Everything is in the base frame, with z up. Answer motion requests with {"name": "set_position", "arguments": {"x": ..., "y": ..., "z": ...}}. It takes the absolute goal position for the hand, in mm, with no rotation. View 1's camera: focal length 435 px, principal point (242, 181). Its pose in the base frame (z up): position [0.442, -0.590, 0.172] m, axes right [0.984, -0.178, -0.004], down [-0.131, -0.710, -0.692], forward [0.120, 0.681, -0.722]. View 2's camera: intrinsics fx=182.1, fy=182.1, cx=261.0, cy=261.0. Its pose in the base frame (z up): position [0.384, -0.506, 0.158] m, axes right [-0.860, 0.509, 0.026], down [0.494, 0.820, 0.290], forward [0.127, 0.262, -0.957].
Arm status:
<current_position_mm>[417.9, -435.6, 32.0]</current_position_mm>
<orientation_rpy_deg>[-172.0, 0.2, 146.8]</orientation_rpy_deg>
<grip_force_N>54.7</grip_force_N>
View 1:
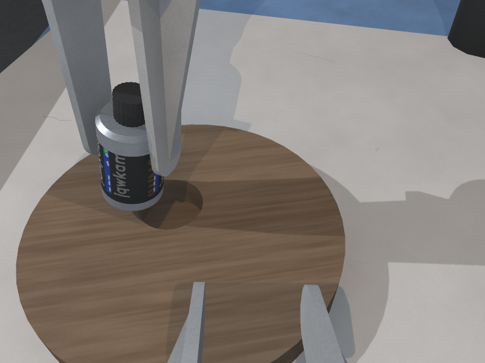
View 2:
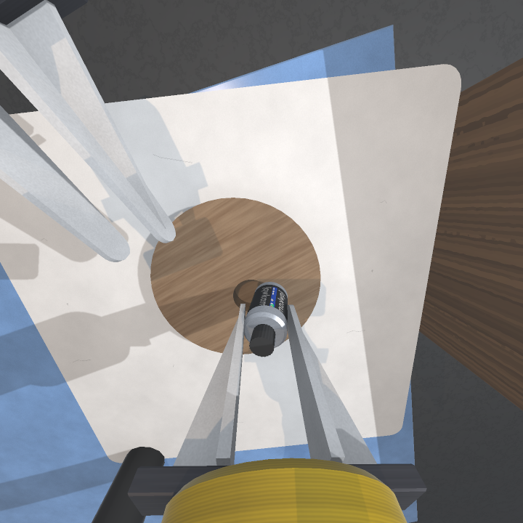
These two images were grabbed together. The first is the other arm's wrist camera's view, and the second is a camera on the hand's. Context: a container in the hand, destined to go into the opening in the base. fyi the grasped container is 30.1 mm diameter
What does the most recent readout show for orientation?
[-172.0, 0.2, 146.8]
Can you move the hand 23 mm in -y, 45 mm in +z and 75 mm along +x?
{"name": "set_position", "arguments": {"x": 492.9, "y": -458.6, "z": 77.0}}
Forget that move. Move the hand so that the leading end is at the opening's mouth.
{"name": "set_position", "arguments": {"x": 435.4, "y": -442.2, "z": 25.6}}
